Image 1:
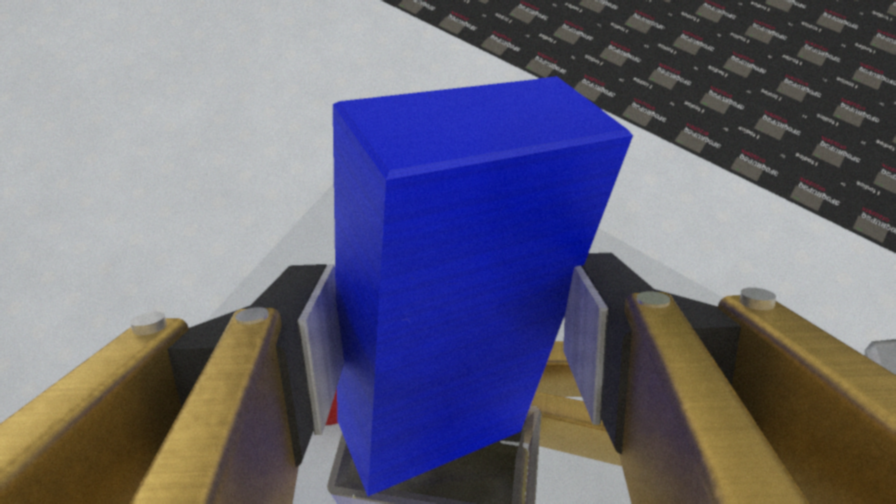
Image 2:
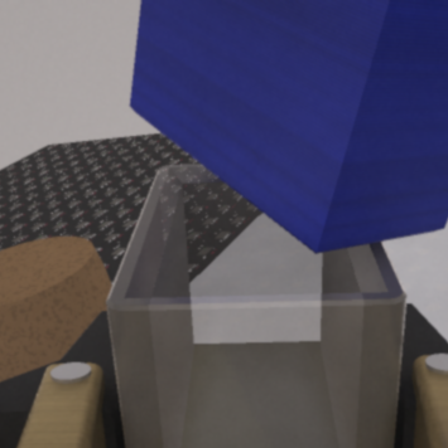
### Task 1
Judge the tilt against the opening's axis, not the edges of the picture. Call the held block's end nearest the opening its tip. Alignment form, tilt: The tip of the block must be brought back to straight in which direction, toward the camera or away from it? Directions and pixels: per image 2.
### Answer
The tip must be brought back 6° toward the camera.
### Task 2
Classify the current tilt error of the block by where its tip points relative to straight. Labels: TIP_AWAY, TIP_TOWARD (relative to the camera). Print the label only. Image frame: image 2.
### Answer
TIP_AWAY
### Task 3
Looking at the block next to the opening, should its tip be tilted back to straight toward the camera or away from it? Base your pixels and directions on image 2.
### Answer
Its tip should be tilted back toward the camera.
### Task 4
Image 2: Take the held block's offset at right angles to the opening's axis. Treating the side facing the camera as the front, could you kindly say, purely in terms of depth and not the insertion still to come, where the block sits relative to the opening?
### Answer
Behind it
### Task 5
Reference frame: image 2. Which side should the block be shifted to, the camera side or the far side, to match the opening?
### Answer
The camera side, 2 mm.
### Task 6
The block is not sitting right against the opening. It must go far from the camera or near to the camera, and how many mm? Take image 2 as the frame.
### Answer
Near to the camera, by 2 mm.
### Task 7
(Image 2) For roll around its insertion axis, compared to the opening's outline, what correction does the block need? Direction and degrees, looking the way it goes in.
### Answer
Clockwise 36°
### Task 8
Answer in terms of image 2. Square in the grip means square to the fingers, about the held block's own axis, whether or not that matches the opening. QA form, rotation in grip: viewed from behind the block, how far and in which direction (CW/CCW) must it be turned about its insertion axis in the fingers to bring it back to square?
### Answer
26° CW
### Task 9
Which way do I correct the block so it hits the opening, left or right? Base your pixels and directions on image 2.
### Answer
left
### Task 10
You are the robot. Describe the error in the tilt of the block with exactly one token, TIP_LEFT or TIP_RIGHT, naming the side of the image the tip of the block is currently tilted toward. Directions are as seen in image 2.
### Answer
TIP_LEFT
